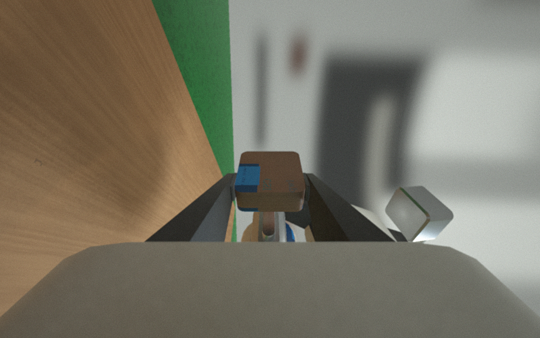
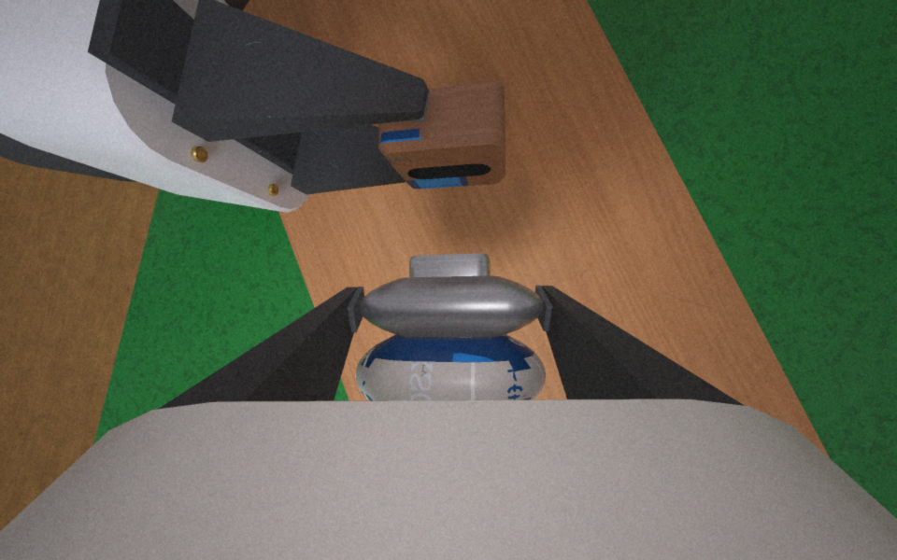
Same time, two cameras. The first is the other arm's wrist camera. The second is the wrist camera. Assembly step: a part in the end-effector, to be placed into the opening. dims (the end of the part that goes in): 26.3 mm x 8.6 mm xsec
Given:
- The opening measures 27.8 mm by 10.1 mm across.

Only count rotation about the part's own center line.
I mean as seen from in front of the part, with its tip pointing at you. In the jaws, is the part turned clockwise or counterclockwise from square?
Clockwise
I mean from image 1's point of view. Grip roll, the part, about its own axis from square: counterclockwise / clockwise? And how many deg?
Clockwise, 9°
